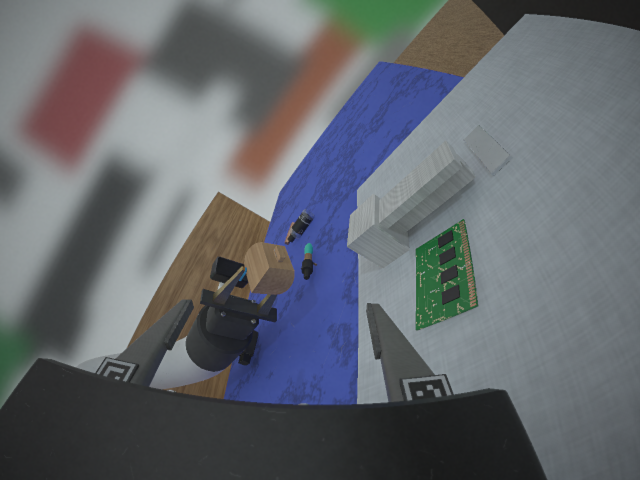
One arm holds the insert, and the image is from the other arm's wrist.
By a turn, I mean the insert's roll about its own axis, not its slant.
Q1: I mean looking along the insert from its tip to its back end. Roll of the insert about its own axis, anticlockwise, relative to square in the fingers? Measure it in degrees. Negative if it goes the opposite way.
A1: 14
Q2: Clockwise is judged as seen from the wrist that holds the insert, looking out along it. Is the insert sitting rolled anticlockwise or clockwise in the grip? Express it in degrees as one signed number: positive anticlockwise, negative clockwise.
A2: -14
